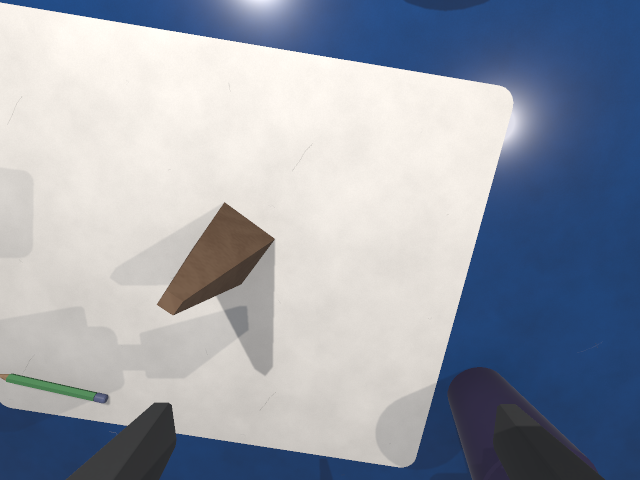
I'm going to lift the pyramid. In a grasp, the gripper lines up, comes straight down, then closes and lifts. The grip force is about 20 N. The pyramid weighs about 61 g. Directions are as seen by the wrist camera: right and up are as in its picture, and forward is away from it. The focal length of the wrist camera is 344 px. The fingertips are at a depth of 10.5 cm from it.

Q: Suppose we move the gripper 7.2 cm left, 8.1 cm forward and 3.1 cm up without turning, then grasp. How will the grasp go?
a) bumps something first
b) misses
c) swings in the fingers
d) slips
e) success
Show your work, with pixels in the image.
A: Open fingertips: [104, 287] and [283, 286]
Their height above the table: 8.7 cm
Way in: clear.
The fingers overlap it by 2.4 cm from their tips.
Width at the pads: 2.3 cm
Once gripped, the pads press on it about 15° from head-on.
Weight: about 61 g
Center of mass: [219, 256], 0.1 cm horizontally from the middle of where it's gripped
The pads can hold that.
Answer: e

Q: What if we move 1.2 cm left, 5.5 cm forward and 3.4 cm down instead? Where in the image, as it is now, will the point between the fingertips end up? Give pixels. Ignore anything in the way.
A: [301, 434]

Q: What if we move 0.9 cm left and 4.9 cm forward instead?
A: [307, 365]

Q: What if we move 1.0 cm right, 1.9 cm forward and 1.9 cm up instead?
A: [357, 343]
